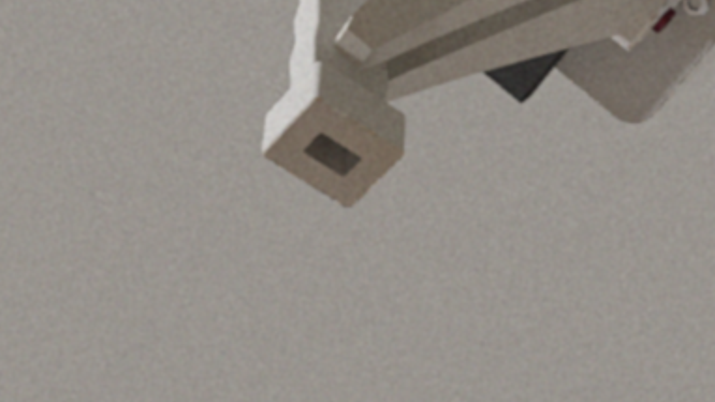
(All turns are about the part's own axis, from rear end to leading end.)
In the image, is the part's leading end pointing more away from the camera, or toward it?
toward

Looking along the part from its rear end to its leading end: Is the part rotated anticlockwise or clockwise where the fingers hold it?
anticlockwise
